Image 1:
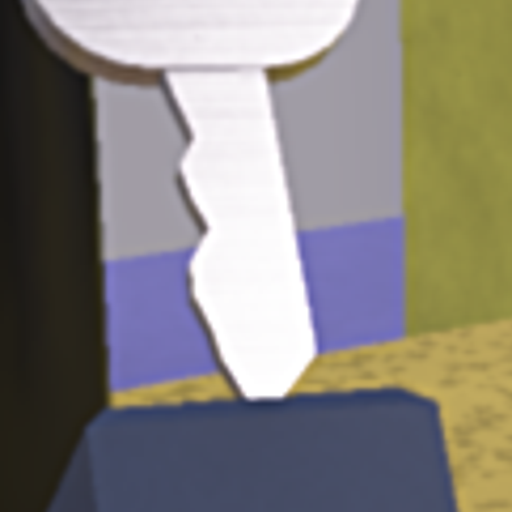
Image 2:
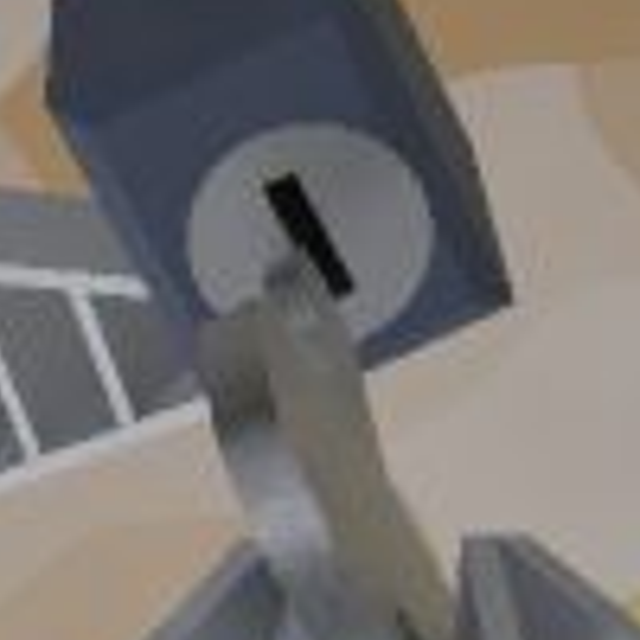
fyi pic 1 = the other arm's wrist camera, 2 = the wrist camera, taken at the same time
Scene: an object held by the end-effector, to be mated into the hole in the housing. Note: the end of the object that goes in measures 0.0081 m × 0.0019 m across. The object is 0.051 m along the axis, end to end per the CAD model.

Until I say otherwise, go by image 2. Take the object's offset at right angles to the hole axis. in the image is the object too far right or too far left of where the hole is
too far left
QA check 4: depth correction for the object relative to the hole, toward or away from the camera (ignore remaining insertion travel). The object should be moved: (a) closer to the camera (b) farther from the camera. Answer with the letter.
a
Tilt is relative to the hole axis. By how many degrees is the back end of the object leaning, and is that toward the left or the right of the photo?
2°, toward the right.
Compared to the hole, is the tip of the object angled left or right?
Left.
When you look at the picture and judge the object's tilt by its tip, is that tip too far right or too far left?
The tip is too far left.
